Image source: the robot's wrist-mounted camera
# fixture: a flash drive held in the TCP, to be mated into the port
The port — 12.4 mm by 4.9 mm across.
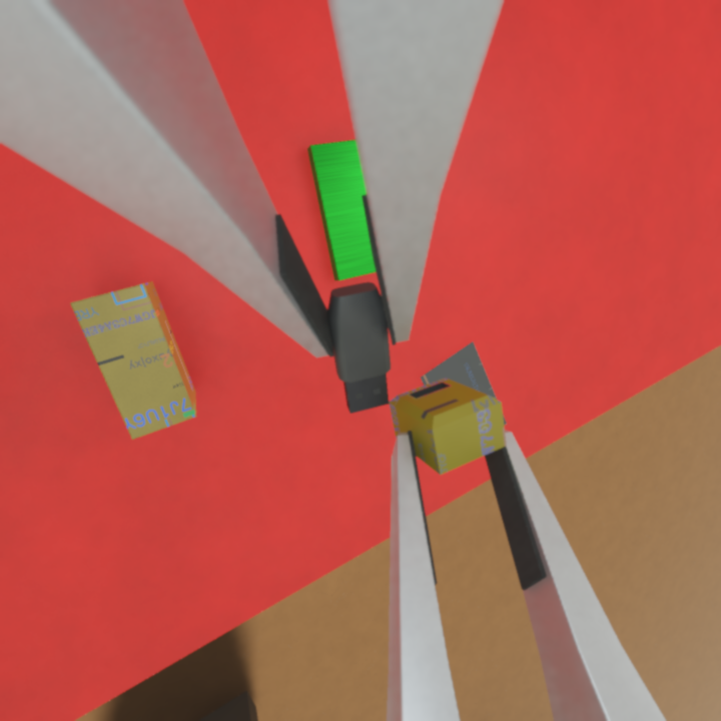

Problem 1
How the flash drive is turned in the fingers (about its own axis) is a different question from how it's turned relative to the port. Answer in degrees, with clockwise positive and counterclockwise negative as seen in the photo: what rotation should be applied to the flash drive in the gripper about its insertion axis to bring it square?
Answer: +14°
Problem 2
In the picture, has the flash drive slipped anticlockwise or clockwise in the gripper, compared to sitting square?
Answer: anticlockwise
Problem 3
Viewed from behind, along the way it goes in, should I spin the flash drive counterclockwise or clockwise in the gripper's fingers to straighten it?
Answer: clockwise
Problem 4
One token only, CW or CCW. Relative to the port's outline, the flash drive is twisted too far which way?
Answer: CW
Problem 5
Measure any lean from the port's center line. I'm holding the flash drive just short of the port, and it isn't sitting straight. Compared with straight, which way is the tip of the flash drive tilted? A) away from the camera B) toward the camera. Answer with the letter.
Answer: A
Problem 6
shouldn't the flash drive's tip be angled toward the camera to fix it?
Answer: yes
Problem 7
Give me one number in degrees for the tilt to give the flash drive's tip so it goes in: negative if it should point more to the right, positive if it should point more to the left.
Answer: -5°
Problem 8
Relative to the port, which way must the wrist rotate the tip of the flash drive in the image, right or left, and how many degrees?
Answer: Right, 5 degrees
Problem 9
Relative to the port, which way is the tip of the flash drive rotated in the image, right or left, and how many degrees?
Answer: Left, 5 degrees
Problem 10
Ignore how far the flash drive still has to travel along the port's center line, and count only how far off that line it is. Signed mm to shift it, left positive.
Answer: -19.1 mm
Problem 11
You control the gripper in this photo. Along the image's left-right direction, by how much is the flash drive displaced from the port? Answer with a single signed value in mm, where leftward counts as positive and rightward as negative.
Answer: +19.1 mm
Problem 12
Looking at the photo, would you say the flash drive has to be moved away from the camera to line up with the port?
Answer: Yes
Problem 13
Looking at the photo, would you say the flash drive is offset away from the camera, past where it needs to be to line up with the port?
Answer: No
